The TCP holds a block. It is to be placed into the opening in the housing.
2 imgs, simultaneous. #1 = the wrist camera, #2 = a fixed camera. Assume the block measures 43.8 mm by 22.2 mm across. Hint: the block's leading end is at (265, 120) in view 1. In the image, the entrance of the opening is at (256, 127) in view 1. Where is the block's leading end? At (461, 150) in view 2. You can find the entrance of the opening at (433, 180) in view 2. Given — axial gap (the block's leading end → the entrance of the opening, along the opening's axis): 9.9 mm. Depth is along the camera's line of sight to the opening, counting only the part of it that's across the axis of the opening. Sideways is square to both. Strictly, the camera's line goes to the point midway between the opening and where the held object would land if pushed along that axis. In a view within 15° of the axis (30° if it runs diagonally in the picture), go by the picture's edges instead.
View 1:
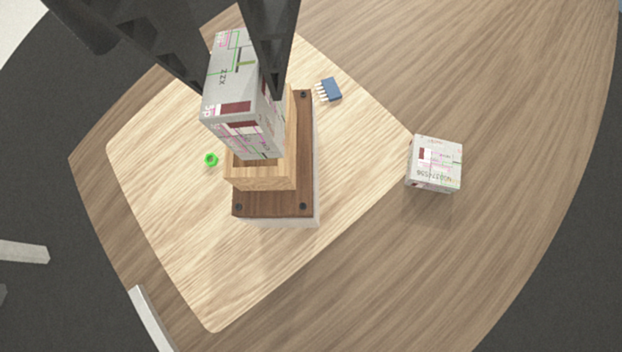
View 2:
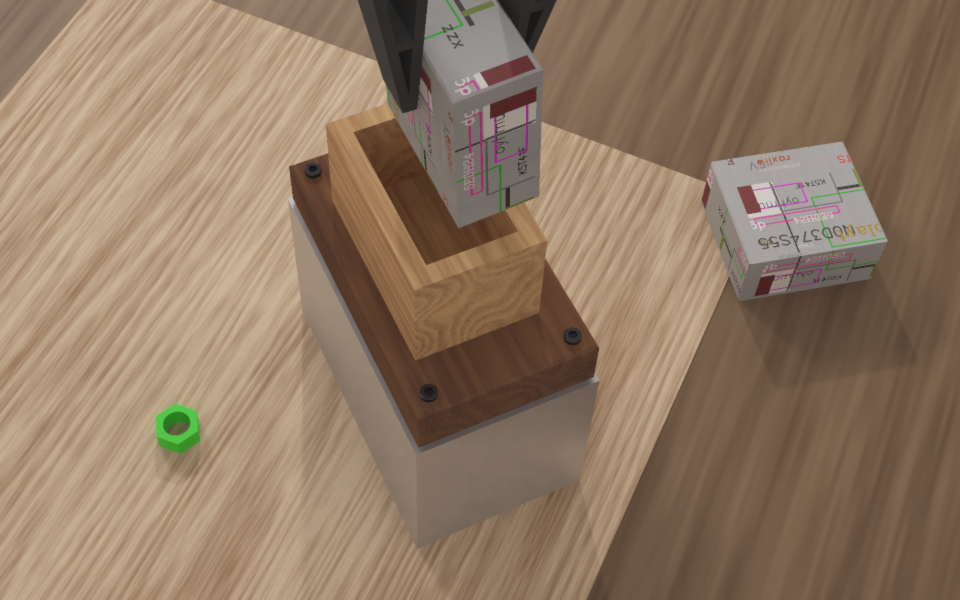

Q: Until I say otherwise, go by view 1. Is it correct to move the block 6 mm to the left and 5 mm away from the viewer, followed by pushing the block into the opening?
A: Not yet. Tilt the block's tail end 3° to the right, pivoting on its lower end. Then make that move, and slide it straight in.
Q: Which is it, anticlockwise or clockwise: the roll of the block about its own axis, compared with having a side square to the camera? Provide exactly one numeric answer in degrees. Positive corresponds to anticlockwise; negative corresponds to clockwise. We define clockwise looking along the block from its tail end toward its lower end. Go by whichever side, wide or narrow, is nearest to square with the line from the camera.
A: -31
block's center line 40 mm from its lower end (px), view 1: (239, 78)
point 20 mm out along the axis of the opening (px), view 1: (247, 110)
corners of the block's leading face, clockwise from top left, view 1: (250, 89), (285, 85), (283, 157), (243, 159)
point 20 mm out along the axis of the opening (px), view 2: (434, 131)
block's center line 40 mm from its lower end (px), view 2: (457, 44)
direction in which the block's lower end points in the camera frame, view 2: [0.02, 0.53, 0.85]
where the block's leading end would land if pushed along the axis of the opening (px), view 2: (461, 174)
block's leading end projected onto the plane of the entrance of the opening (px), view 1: (269, 128)
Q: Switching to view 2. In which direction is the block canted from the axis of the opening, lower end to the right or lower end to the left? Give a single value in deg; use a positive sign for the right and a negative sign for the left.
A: 3
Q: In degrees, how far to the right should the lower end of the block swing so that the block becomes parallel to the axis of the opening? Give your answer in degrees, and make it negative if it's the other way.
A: -3
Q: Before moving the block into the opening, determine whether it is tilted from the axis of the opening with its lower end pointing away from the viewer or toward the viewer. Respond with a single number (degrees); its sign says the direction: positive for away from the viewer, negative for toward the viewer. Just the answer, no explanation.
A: 1
